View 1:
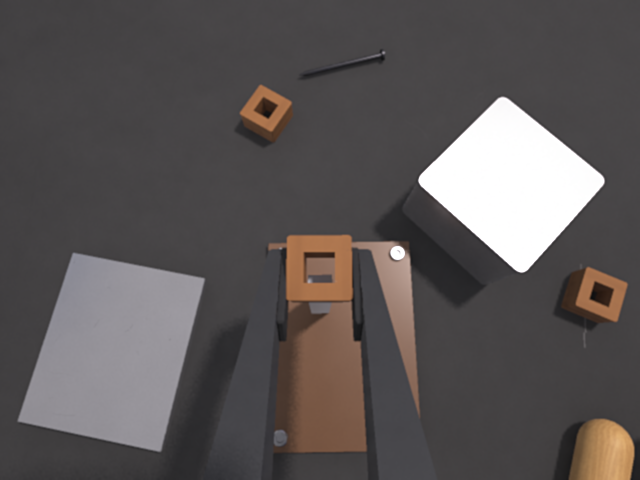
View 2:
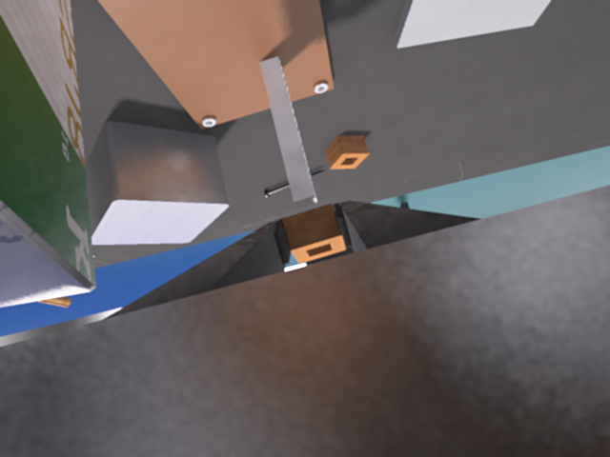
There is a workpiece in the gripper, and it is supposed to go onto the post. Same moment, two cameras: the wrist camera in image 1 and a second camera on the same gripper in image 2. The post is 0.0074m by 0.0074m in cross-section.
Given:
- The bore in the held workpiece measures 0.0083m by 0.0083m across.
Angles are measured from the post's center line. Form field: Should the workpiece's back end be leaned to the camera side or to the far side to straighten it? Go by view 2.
The back end should be leaned 3° to the far side.
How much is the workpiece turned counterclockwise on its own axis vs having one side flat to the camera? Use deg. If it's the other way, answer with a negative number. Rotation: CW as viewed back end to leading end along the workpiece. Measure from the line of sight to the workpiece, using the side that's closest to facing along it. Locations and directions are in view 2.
3
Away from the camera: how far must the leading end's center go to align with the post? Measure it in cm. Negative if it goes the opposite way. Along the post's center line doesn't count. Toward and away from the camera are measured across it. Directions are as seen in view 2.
-0.36
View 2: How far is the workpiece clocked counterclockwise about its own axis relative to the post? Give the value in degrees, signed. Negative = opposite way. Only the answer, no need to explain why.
-1
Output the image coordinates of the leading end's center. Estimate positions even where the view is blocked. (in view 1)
[320, 272]
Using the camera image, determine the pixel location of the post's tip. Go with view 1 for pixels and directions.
[320, 286]
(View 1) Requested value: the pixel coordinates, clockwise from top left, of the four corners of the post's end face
[307, 274], [332, 274], [332, 299], [308, 299]
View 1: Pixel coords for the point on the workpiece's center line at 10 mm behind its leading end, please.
[319, 268]
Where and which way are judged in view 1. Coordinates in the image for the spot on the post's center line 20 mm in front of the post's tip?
[320, 276]
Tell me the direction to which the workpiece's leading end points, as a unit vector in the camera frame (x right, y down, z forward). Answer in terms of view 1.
[0.03, 0.18, 0.98]
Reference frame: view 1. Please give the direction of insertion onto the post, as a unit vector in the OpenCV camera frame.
[0.00, 0.23, 0.97]
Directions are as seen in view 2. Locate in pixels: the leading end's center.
[310, 219]
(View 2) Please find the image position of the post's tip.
[305, 202]
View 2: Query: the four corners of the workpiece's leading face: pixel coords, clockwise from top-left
[281, 218], [332, 202], [336, 220], [291, 234]
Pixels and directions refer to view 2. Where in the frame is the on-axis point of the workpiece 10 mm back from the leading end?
[318, 245]
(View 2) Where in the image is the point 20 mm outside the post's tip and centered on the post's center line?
[320, 257]
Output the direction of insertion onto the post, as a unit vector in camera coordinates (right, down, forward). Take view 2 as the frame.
[-0.23, -0.93, 0.29]
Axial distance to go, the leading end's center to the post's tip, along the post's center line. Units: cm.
0.52 cm
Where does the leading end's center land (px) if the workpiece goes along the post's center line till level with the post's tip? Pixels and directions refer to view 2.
[307, 205]
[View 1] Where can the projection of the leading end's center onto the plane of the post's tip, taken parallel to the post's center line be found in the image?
[320, 275]
